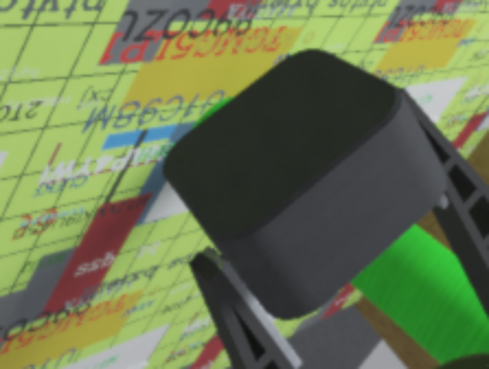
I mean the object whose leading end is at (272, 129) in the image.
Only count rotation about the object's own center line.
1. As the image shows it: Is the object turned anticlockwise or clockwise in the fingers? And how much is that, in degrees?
Clockwise, 7.0°
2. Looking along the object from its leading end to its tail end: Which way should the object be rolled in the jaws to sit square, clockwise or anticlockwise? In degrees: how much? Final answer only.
Anticlockwise, 7.0°
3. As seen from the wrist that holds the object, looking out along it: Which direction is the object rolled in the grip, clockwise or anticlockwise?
Anticlockwise
